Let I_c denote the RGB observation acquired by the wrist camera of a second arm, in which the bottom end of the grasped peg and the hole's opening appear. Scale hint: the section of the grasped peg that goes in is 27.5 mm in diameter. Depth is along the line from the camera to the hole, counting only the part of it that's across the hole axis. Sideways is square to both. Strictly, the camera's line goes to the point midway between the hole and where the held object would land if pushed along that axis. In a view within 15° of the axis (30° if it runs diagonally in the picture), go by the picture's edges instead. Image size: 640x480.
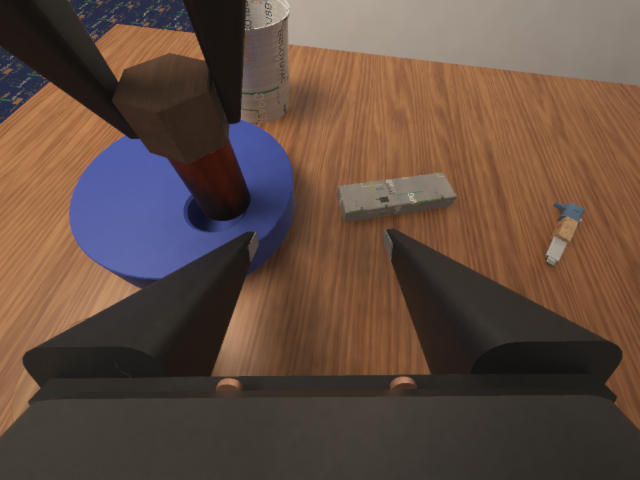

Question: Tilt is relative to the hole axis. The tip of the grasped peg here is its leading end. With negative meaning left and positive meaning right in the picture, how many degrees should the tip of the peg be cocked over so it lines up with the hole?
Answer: -3°
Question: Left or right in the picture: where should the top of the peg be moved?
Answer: Right
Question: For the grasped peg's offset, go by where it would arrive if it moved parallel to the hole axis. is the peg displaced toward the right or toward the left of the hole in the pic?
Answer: toward the right
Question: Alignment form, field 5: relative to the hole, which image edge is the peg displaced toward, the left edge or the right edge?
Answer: Right edge
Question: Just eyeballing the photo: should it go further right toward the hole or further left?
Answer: It should go further left.
